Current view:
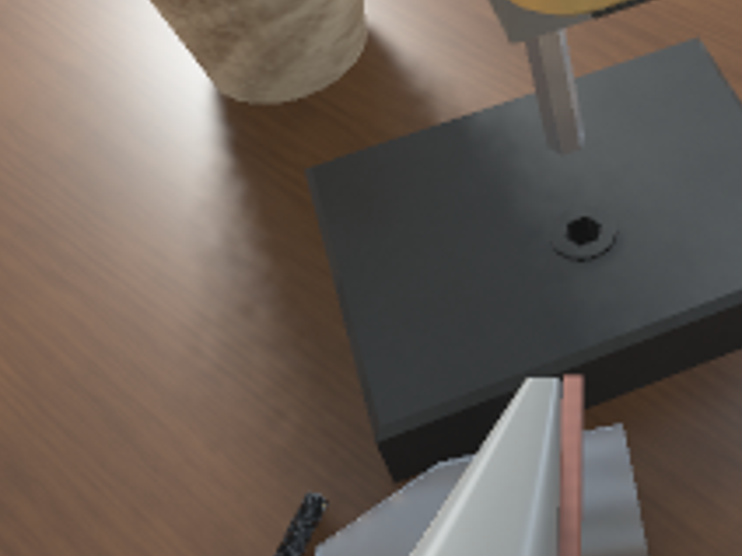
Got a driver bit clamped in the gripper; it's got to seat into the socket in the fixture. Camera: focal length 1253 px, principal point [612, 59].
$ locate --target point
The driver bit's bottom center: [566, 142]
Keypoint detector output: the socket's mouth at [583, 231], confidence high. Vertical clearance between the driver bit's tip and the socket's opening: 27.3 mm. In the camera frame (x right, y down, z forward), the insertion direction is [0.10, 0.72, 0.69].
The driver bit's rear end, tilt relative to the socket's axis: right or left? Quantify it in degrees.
left, 0.5°

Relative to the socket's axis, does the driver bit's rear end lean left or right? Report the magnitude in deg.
left, 0.5°

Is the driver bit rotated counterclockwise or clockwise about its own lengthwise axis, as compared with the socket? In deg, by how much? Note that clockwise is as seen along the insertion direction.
Can't tell exactly from this view: probably between 6.0° clockwise and 24.0° counterclockwise. I'd look again from closer, or from another side.
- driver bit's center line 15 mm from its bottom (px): [555, 88]
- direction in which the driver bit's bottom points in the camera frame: [0.11, 0.72, 0.69]
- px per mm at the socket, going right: 4.8
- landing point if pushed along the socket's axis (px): [583, 230]
